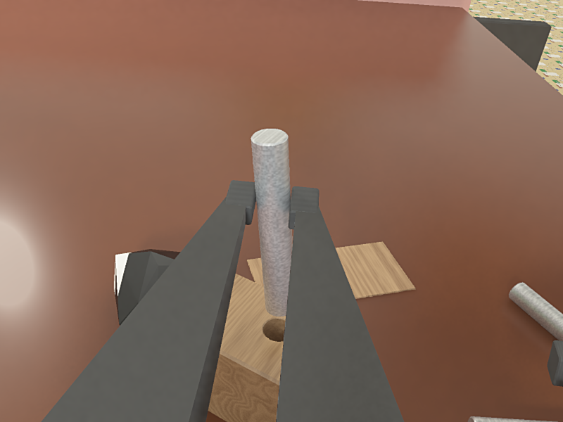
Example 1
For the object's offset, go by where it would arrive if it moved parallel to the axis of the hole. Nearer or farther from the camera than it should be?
farther

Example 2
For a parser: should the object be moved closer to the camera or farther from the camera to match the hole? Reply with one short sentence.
It should be moved closer to the camera.

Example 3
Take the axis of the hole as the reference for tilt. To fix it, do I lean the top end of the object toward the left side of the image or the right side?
Right side

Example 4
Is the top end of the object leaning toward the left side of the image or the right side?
Left side

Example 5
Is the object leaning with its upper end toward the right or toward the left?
Its upper end is leaning toward the left.
